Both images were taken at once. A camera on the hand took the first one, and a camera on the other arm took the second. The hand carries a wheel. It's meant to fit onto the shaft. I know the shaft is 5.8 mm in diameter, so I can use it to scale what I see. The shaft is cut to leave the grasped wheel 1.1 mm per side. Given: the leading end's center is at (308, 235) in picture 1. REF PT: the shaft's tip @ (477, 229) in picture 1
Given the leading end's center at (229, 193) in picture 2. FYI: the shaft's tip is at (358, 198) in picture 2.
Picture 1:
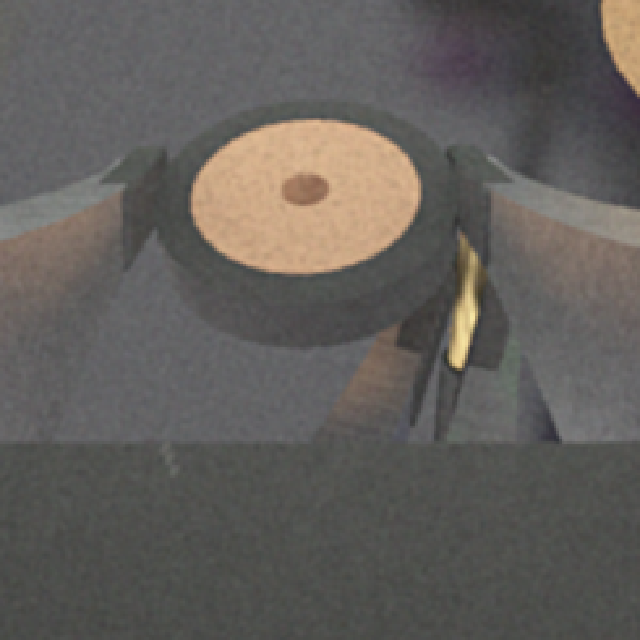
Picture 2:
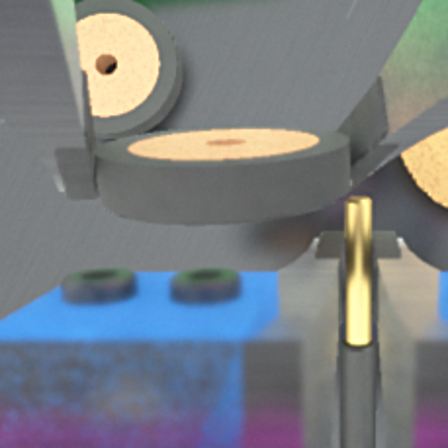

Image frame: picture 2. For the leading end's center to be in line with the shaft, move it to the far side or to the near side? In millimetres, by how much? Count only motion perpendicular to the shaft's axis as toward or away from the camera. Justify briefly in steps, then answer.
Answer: Picture 2: leading end at (229, 193), shaft at (358, 198)
Picture 1: leading end at (308, 235), shaft at (477, 229)
Let g be the gap along the axis, d the offset away from picture 2's camera, and s the offset to the right in picture 2
s ≈ -27.0 mm
In picture 2 it looks 0.9 mm out along the axis: 0.98 g + 0.2 d + 0.02 s = 0.9
In picture 1 it looks -4.5 mm out along the axis: 0.75 g + 0.67 d - 0.02 s = -4.5
Solving: g = 3.9 mm, d = -11.9 mm
So: 11.9 mm to the far side
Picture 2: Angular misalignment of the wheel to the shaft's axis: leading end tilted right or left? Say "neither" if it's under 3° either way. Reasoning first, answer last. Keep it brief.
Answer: Leading end at (229, 193)
10 mm back along its center line: (225, 143)
If it were straight, that would be at (227, 142)
The difference has a component of 1.3 px left
At about 5.18 px/mm, that's 1.3 / 5.18 = 0.3 mm
Its tail end leans asin(0.3 / 10) = 2° that way, so its leading end points right
So: neither
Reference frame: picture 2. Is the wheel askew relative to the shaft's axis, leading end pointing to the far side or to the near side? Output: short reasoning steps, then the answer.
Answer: If it were straight, the wheel would be seen about 79° from end-on
It's seen about 77° from end-on
Its tail end leans 79 - 77 = 2° to the near side, so its leading end points to the far side
So: far side
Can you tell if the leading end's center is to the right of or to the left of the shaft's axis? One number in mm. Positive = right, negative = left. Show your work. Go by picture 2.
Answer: Leading end at (229, 193), shaft at (358, 198)
Gap along the axis ≈ 3.8 mm
Pushed straight on, it lands at (230, 211)
Its miss has a component of 128.7 px left
Scale that way ≈ 4.77 px/mm
Offset = 128.7 / 4.77 = 27.0 mm
So: -27.0
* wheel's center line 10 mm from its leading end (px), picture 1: (305, 190)
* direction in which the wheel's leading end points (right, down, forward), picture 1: [0.06, 0.79, 0.62]
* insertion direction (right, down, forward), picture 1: [0.03, 0.80, 0.59]
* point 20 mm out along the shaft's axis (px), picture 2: (359, 106)
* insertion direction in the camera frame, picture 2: [0.00, 0.97, 0.23]
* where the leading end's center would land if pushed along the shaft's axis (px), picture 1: (309, 251)
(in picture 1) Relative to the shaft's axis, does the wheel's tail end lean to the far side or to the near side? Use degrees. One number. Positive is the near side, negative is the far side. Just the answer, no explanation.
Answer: 2
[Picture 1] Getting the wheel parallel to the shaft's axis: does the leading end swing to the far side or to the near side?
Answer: near side
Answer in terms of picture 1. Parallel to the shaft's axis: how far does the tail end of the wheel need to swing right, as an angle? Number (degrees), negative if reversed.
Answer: 2
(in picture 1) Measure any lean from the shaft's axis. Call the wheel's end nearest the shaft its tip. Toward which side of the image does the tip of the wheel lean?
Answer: Right
